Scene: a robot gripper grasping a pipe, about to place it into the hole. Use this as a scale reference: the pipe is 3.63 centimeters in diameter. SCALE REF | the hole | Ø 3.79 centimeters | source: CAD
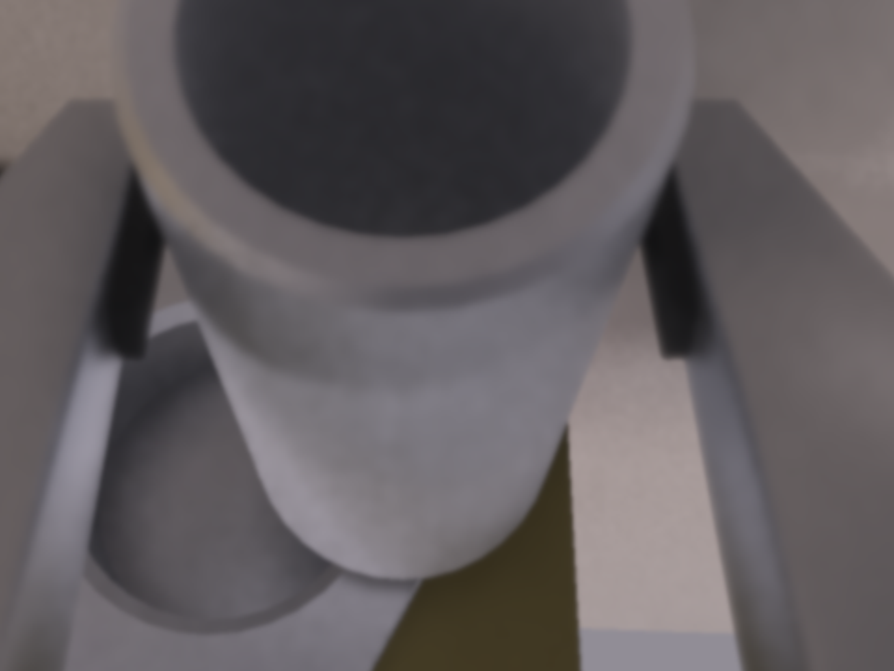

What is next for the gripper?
Shift the pipe 2.3 cm left and 0.3 cm down in the image. Then slide it straight in.

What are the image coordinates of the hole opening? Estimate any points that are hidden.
(218, 456)

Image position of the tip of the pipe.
(402, 425)

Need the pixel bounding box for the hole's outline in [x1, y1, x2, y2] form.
[64, 312, 370, 615]

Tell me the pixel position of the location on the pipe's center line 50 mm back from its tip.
(402, 277)

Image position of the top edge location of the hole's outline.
(226, 311)

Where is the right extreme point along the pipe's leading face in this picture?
(551, 425)

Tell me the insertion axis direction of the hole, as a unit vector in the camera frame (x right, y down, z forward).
[0.00, 0.43, 0.90]

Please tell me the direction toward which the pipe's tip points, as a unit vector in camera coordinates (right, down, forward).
[0.00, 0.43, 0.90]

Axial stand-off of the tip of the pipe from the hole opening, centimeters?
0.4 cm

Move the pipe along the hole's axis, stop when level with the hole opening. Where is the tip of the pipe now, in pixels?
(402, 433)

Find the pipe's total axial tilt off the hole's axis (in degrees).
0°
